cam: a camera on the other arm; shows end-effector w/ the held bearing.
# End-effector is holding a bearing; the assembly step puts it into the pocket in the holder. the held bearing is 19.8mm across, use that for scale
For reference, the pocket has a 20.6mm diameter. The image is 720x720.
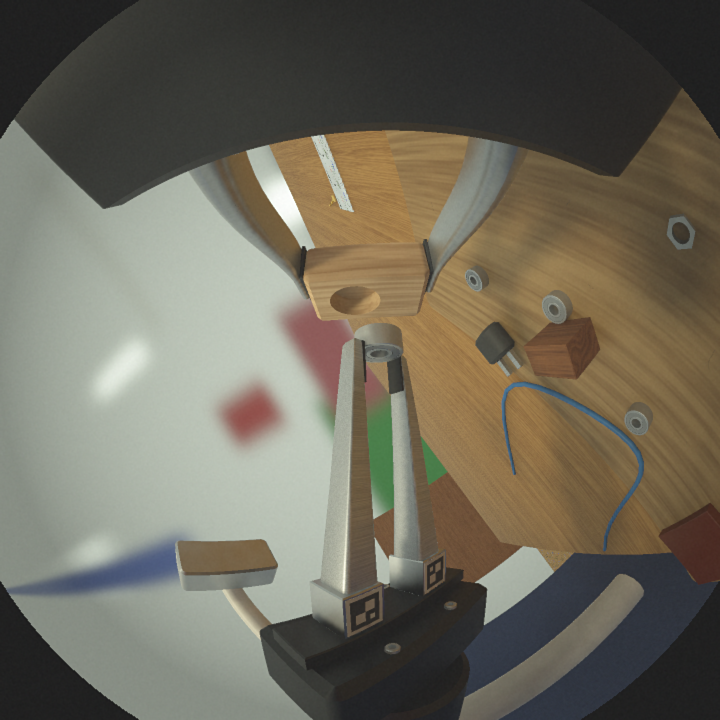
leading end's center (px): x=378, y=334
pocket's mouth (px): x=355, y=301
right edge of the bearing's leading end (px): x=401, y=333
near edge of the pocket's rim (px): x=353, y=286
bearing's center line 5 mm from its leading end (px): x=378, y=345
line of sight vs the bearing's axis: 63°
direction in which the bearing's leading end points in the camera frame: [-0.04, -0.93, 0.37]
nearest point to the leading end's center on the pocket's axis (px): x=355, y=325
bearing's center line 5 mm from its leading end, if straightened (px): x=378, y=345
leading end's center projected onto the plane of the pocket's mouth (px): x=376, y=312

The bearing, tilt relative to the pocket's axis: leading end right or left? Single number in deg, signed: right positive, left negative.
0

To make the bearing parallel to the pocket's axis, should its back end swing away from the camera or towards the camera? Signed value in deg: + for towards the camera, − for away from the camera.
0

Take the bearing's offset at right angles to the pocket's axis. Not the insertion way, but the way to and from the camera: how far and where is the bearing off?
9.0 mm too far from the camera

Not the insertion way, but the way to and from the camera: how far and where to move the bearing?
9.0 mm closer to the camera
